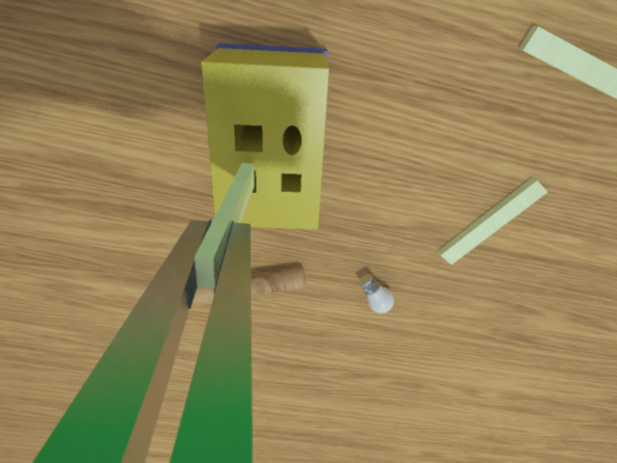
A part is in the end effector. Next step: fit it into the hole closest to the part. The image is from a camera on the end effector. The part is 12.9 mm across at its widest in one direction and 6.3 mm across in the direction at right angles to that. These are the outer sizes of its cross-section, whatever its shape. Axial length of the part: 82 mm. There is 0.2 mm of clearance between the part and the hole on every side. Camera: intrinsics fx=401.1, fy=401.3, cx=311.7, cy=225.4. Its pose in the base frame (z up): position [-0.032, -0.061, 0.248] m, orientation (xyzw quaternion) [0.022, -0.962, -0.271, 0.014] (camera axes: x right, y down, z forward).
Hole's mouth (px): [250, 181]
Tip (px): [248, 174]
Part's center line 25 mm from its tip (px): [238, 197]
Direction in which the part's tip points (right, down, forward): [0.05, -0.52, 0.85]
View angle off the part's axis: 27 degrees
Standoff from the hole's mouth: 4.3 mm
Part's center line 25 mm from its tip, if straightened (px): [241, 197]
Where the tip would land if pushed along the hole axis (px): [249, 171]
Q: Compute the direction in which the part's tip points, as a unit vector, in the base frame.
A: [-0.06, 0.00, -1.00]
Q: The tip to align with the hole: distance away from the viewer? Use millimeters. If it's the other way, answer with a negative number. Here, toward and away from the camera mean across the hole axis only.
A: 5.4
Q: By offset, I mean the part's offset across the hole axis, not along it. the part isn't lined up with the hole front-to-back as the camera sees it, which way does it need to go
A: back, away from the camera
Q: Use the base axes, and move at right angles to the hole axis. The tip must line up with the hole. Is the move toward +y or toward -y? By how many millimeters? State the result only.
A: 5.7 mm +y
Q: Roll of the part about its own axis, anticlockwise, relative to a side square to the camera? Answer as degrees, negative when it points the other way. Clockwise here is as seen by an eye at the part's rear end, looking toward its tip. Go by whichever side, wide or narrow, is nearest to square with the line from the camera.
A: 21
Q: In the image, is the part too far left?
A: Yes
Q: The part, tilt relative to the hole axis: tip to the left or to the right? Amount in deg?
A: 3 degrees right
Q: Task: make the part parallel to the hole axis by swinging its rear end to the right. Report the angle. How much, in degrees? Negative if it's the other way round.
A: 3
